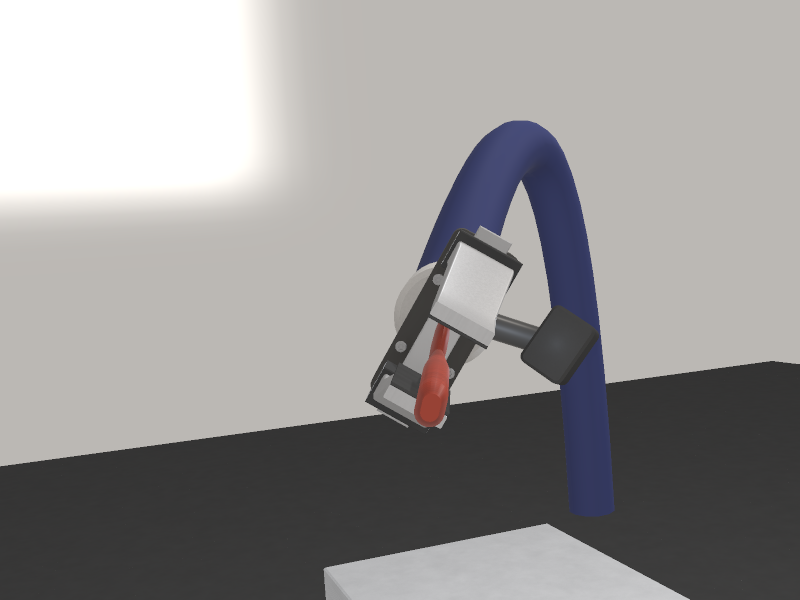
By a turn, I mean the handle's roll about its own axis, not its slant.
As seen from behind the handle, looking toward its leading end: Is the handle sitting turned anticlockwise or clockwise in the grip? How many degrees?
16 degrees clockwise
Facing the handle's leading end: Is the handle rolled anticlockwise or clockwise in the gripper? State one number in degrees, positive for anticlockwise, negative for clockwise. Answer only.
+16
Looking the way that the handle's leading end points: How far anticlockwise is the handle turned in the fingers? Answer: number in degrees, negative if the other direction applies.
-16
